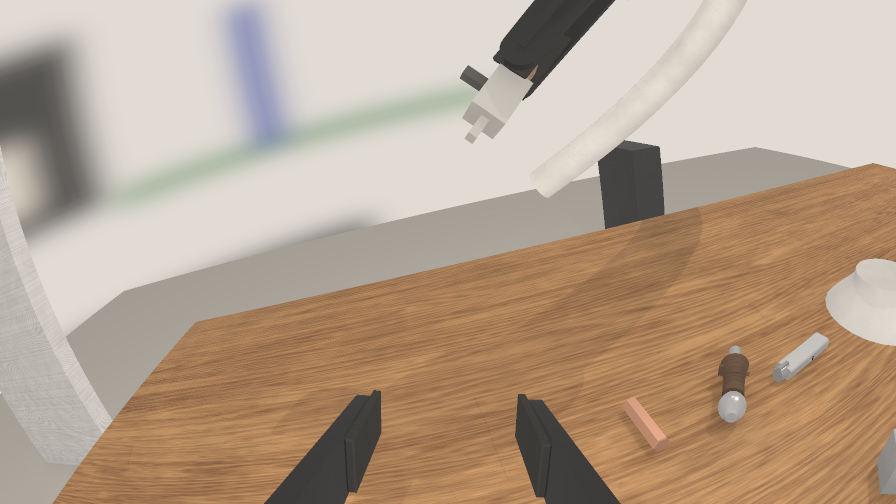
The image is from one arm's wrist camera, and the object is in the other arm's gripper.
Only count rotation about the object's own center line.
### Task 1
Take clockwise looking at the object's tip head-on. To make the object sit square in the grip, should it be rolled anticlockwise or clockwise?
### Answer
anticlockwise
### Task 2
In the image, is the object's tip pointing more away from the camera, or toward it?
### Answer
toward
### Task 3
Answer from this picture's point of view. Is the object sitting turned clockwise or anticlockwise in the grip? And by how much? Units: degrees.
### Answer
clockwise, 16 deg
